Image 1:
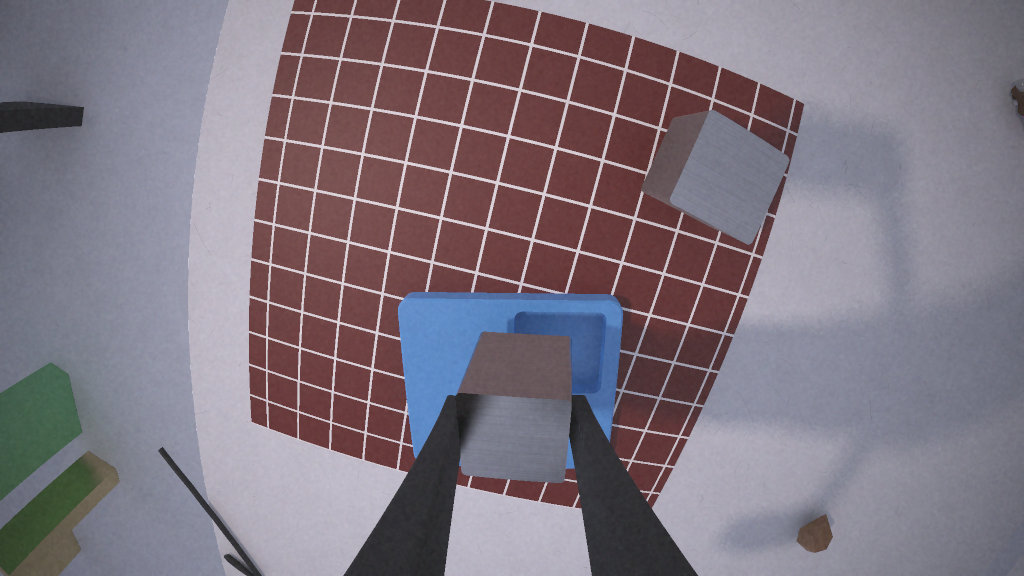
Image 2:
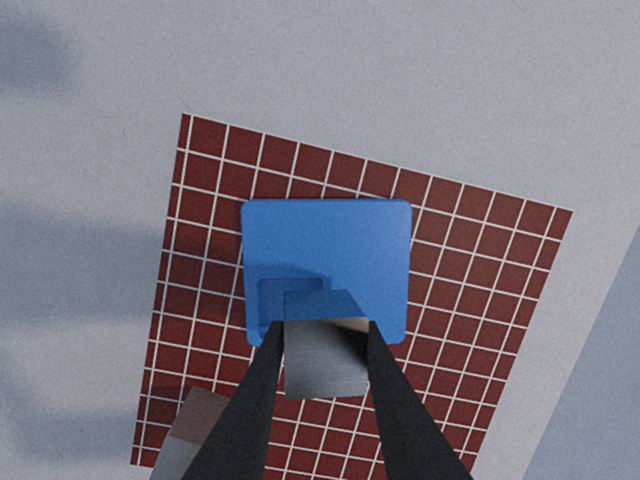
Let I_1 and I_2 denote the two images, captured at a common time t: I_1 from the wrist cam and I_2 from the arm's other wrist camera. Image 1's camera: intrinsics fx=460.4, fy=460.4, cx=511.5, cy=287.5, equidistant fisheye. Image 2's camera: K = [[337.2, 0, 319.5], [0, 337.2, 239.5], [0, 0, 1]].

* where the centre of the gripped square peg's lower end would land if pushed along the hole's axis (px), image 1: (525, 354)
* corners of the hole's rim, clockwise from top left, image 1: (514, 311), (607, 312), (600, 393), (514, 392)
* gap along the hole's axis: 19 mm
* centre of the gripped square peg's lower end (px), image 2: (316, 321)

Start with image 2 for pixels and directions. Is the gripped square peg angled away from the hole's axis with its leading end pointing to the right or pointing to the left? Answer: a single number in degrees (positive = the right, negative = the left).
-4.2

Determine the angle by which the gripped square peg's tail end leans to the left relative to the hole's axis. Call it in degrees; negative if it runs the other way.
-4.2
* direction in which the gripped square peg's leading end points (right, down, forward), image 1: [0.12, -0.36, 0.92]
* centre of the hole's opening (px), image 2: (290, 309)

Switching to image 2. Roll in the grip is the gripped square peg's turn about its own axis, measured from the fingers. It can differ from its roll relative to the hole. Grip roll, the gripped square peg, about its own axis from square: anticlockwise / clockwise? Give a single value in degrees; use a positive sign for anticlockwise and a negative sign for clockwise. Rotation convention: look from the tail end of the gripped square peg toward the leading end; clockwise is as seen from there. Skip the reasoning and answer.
-0.2
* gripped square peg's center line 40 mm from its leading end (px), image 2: (325, 353)
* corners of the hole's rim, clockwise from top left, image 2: (256, 278), (323, 277), (323, 338), (259, 340)

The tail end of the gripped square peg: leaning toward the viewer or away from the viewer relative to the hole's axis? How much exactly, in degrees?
toward, 4.5 degrees

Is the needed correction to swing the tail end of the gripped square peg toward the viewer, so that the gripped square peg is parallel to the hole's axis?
no
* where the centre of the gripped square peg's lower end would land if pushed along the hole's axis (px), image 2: (315, 308)
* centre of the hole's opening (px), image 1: (559, 354)
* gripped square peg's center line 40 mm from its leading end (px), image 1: (514, 432)
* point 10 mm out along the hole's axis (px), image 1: (560, 363)
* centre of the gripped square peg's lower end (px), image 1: (524, 373)

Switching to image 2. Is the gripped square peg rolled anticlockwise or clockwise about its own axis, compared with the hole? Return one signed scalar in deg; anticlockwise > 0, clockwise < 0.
-0.6

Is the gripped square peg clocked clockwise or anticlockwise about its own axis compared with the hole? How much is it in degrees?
clockwise, 0.6 degrees
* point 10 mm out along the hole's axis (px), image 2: (290, 316)

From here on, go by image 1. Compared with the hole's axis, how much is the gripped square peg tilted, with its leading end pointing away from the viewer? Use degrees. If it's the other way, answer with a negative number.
-4.1
